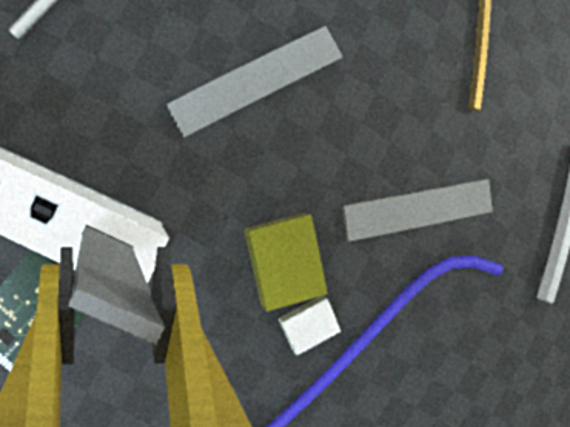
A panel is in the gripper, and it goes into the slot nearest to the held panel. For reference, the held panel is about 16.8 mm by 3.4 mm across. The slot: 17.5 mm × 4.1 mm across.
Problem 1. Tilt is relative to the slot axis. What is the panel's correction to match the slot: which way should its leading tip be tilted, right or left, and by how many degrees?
Right, 4.0 degrees
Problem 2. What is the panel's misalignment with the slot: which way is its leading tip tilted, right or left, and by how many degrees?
Left, 4.0 degrees
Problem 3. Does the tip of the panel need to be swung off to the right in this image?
Yes.
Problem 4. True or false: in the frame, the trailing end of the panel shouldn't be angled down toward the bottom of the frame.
True
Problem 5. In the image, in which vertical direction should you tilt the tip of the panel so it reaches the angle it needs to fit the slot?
Down
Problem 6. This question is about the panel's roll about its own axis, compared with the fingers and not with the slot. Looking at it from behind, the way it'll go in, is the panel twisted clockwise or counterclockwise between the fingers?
clockwise
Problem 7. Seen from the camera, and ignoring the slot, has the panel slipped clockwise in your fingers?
Yes
